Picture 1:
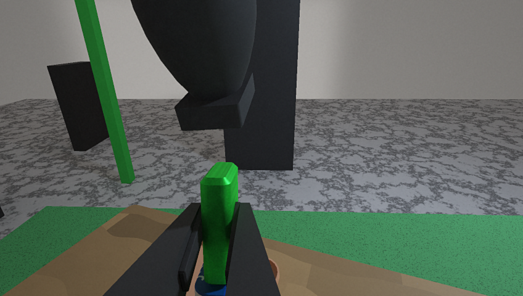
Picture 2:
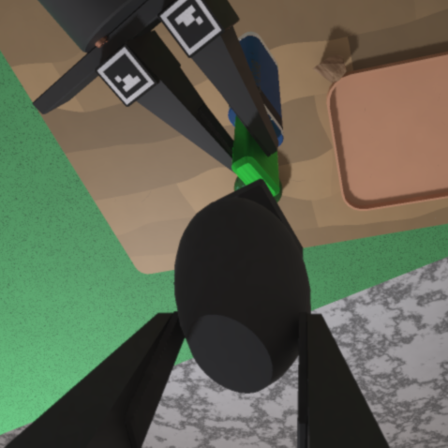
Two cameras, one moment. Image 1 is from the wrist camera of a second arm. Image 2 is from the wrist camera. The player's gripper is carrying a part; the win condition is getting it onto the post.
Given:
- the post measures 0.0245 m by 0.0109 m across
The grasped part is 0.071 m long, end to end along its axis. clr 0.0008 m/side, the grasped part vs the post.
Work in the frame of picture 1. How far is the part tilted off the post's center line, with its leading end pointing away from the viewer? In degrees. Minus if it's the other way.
18

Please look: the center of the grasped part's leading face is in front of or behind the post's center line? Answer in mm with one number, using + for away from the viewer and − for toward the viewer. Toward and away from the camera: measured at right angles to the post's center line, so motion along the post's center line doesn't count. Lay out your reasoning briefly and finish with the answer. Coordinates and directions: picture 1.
Picture 1: leading end at [222, 108], post at [220, 169]
Picture 2: leading end at [260, 226], post at [256, 182]
Let g be the gap along the axis, d the offset away from picture 1's camera, and s the offset to the right in picture 1
s ≈ 1.3 mm
In picture 1 it looks 22.8 mm out along the axis: 0.96 g + 0.29 d = 22.8
In picture 2 it looks 1.8 mm across the axis (right is positive): 0.73 d - 0.69 s = 1.8
Solving: g = 22.6 mm, d = 3.7 mm
Answer: 3.7

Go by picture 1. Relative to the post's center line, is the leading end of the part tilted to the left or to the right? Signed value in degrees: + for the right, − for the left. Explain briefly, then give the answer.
Leading end at [222, 108]
30 mm back along its center line: [204, 20]
If it were straight, that would be at [220, 21]
The difference has a component of 15.7 px to the left
At about 3.05 px/mm, that's 15.7 / 3.05 = 5.1 mm
Its back end leans asin(5.1 / 30) = 10° that way, so its leading end points to the right
Answer: 10

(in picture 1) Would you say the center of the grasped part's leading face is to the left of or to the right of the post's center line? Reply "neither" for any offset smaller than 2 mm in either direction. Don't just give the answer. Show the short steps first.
Leading end at [222, 108], post at [220, 169]
Gap along the axis ≈ 22.7 mm
Pushed straight on, it lands at [223, 166]
Its miss has a component of 3.4 px to the right
Scale that way ≈ 2.6 px/mm
Offset = 3.4 / 2.6 = 1.3 mm
Answer: neither

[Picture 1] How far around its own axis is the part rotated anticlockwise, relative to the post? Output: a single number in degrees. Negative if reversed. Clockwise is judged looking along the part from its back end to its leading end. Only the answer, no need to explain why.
-5

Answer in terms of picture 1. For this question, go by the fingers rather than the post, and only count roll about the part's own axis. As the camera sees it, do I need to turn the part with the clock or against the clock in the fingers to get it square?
with

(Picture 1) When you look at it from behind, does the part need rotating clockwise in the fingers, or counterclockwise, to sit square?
clockwise
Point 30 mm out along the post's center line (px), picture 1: [218, 88]
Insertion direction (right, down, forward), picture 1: [-0.01, 0.97, 0.23]
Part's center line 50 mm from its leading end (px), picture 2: [243, 302]
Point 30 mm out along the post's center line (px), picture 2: [256, 233]
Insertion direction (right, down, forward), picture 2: [-0.07, -0.71, 0.70]
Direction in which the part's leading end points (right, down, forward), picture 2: [0.01, -0.43, 0.90]
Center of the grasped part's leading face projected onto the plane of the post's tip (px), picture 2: [260, 188]

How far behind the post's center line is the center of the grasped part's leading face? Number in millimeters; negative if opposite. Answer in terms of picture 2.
3.5

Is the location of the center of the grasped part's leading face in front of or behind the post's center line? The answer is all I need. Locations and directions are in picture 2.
Behind
